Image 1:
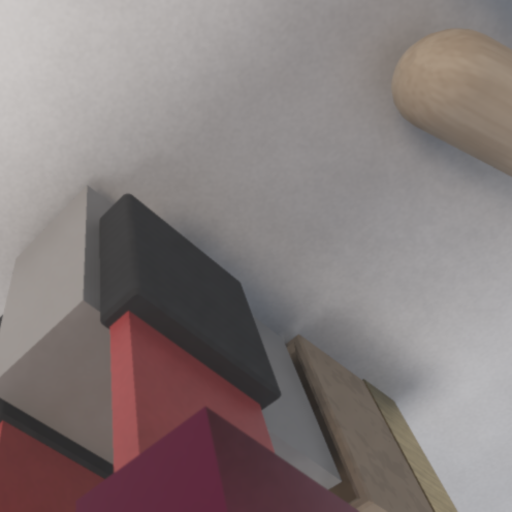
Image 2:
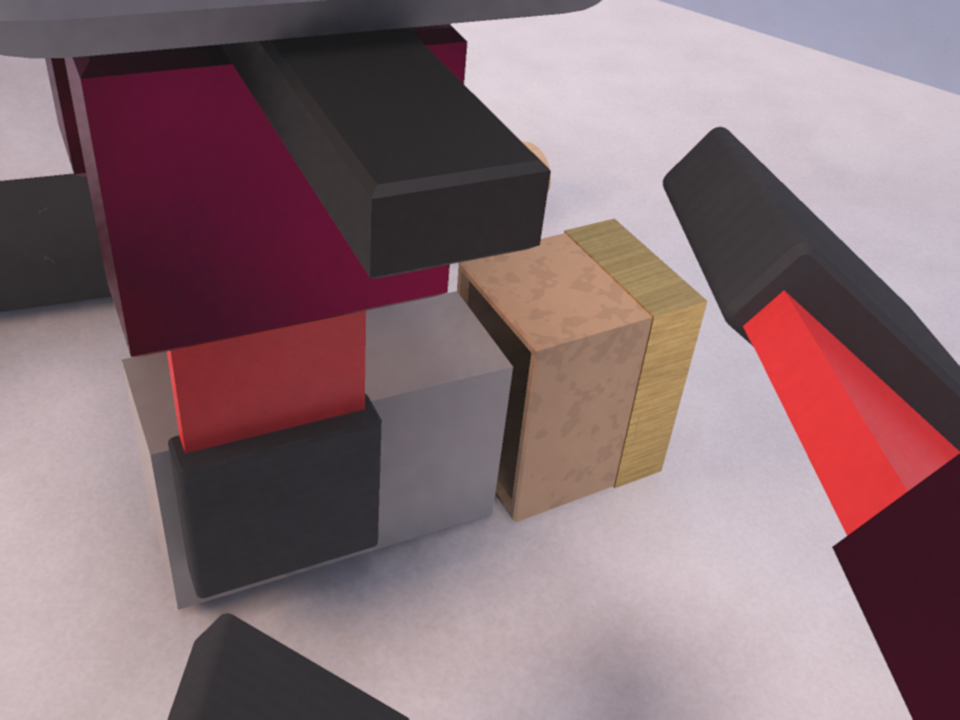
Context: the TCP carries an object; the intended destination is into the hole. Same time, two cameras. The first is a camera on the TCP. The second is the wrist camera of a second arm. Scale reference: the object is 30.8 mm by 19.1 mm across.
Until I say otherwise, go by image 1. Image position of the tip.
(264, 430)
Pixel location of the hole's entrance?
(274, 442)
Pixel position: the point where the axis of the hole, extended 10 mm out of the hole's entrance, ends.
(233, 416)
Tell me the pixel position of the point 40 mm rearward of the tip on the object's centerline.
(90, 308)
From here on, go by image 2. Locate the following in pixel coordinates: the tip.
(474, 405)
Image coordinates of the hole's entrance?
(486, 394)
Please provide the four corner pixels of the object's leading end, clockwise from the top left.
(456, 291), (512, 366), (492, 514), (444, 435)
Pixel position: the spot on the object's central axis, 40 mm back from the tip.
(218, 470)
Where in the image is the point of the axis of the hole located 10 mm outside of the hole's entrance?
(428, 411)
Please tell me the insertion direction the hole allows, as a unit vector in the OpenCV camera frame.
[0.88, -0.26, 0.40]
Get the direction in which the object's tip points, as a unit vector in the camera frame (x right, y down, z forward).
[0.90, -0.21, 0.38]
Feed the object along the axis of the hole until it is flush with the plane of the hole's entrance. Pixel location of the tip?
(485, 401)
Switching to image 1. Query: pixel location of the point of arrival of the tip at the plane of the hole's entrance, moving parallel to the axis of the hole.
(272, 434)
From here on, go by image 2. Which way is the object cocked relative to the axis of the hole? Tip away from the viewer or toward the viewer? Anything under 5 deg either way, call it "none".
none
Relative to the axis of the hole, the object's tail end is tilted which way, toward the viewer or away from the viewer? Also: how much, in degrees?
away, 1 deg
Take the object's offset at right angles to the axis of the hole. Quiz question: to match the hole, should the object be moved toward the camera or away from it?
Toward it
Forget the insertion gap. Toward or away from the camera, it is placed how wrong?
Too far away from the camera
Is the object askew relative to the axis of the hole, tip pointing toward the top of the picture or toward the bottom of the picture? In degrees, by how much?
down, 3 deg
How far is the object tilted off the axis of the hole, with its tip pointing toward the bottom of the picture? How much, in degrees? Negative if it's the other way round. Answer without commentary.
3
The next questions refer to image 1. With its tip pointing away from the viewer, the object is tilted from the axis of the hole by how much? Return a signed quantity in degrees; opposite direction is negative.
2
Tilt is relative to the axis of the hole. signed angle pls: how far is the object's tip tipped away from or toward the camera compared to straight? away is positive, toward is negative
+2°
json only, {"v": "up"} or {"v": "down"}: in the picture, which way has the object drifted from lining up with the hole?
{"v": "up"}
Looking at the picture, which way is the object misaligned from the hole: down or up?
Up
